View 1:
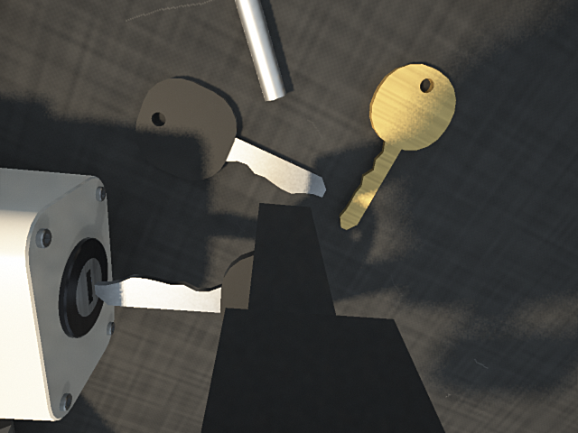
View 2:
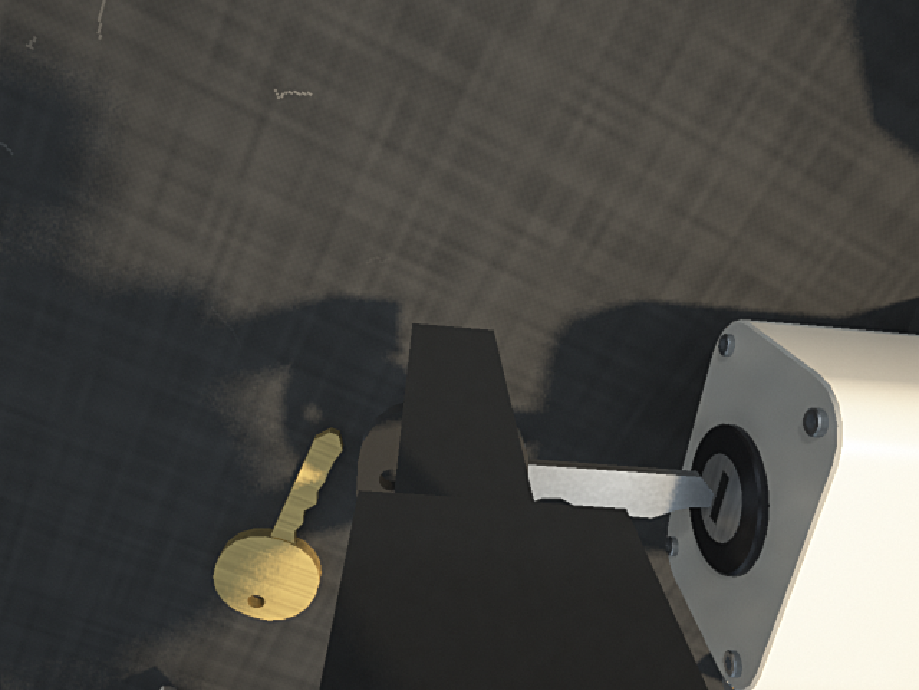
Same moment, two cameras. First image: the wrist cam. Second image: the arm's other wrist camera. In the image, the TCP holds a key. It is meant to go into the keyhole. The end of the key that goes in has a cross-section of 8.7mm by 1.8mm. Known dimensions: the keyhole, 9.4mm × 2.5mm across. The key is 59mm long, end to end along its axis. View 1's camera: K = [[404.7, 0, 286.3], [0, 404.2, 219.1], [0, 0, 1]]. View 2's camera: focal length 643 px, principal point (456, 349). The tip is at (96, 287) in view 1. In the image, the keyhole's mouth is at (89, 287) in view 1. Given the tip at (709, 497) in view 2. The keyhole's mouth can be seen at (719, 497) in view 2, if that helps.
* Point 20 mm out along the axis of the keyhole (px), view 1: (169, 292)
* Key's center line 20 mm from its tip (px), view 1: (176, 293)
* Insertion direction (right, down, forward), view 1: [-0.99, -0.08, -0.06]
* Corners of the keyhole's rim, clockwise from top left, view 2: (723, 469), (729, 478), (715, 525), (709, 516)
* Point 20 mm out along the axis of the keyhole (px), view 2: (603, 489)
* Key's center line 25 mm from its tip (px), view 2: (563, 487)
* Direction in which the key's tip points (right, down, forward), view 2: [0.99, 0.08, 0.06]
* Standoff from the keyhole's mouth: 2 mm
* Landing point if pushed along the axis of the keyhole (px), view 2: (719, 498)
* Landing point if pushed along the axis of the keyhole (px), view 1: (89, 287)

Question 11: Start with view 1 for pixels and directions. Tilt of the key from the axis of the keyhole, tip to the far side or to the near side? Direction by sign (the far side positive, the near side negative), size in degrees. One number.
0

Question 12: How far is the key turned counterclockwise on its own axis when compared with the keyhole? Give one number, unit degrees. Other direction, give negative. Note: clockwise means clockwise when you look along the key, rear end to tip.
0
